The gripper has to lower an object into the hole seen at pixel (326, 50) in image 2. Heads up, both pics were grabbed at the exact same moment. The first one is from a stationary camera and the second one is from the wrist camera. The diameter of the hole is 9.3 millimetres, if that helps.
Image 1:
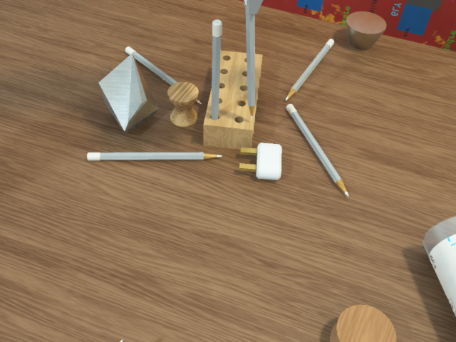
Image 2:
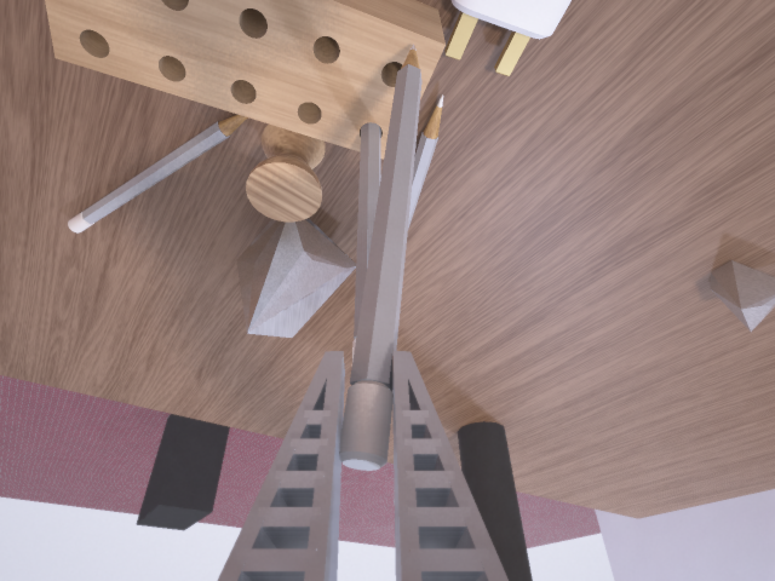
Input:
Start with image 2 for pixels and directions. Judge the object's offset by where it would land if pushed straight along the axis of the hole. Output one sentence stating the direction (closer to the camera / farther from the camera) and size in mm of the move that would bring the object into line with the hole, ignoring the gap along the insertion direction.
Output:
Move it 4.2 mm farther from the camera.
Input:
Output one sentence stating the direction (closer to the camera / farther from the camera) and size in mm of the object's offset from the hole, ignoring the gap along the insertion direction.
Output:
The object is 4.2 mm closer to the camera.
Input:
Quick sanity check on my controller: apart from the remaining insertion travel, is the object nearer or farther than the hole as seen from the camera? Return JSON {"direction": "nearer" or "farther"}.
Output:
{"direction": "nearer"}
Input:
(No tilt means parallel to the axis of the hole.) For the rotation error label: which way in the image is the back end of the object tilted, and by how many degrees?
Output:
Left, 6°
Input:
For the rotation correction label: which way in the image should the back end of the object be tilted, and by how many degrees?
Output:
Right, 6°
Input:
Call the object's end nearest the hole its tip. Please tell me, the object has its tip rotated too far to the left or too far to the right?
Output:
Too far to the right.
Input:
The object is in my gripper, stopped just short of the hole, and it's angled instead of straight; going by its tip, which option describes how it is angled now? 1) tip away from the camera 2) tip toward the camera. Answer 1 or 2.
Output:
2
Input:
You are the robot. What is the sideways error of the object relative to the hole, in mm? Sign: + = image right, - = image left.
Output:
+29.8 mm
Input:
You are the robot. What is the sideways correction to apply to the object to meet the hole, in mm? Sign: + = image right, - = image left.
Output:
-29.8 mm
